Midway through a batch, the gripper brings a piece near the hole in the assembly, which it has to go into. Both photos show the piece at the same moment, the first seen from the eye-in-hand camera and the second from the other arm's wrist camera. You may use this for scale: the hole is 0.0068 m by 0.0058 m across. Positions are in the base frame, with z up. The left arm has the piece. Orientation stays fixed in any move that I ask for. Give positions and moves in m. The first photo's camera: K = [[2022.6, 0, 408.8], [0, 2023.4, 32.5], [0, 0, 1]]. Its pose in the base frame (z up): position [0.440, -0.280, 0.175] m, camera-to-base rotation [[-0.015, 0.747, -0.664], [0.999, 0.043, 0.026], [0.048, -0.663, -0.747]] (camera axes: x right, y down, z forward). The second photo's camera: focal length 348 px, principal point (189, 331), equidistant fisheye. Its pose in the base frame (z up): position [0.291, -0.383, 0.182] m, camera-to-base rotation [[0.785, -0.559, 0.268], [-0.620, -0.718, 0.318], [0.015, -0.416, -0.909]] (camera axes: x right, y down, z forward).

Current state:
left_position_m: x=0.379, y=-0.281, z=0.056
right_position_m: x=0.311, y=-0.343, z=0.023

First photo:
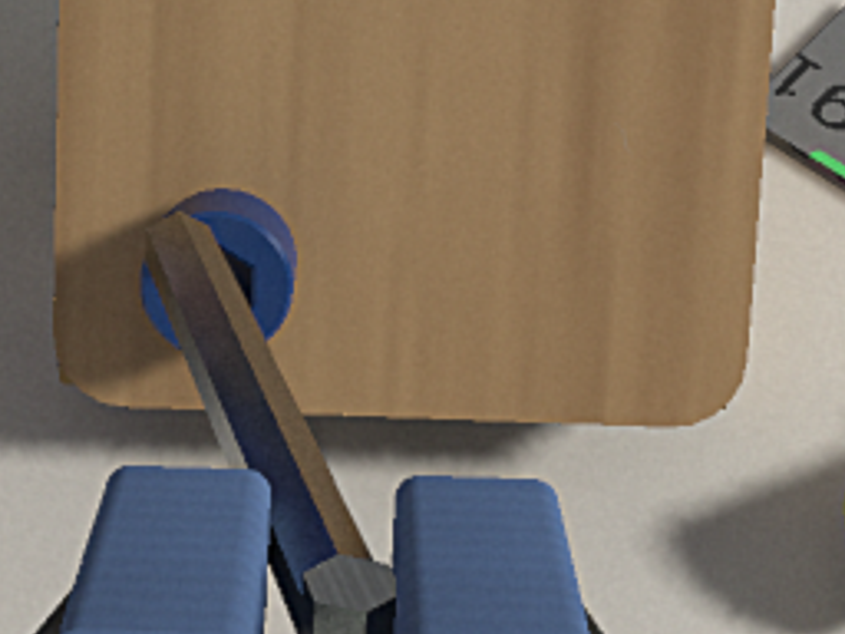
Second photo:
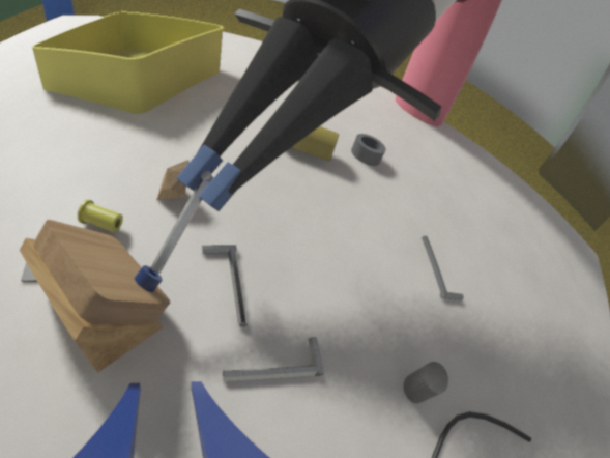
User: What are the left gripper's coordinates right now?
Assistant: x=0.379, y=-0.281, z=0.056

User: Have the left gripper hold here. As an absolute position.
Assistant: x=0.379, y=-0.281, z=0.056
